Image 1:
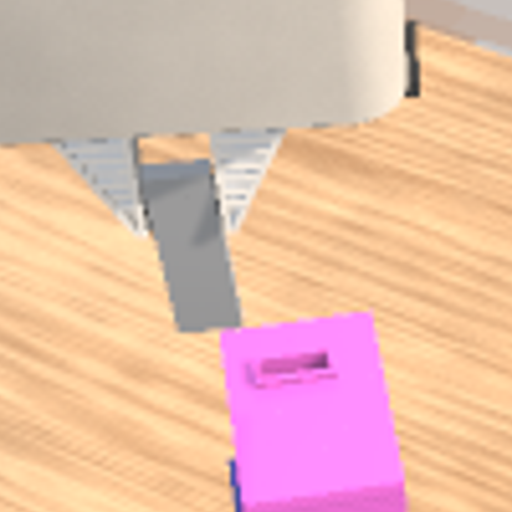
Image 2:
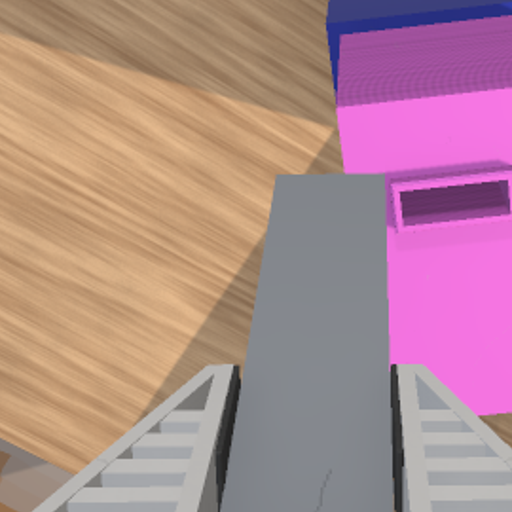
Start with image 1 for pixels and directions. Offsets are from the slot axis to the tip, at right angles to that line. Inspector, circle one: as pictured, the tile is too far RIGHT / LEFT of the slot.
Left
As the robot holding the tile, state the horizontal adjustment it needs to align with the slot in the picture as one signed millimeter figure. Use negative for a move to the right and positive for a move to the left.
-20 mm
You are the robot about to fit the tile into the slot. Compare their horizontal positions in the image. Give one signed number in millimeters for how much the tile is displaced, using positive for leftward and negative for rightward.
+20 mm
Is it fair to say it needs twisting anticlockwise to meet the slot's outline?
Yes
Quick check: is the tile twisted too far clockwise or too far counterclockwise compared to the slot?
clockwise
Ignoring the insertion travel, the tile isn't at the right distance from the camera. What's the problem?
It's too far from the camera.
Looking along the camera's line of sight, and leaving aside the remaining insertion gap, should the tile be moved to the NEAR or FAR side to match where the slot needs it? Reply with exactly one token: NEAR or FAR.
NEAR
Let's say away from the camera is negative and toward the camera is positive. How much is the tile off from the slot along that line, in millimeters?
-9 mm
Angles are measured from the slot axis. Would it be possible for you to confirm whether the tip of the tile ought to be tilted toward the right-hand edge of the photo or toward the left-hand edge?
It ought to be tilted toward the left-hand edge.
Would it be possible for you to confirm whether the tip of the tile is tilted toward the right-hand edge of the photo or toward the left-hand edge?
It is tilted toward the right-hand edge.
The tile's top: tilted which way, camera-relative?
Toward the camera.
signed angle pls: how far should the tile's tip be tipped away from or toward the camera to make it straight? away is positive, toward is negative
-10.8°
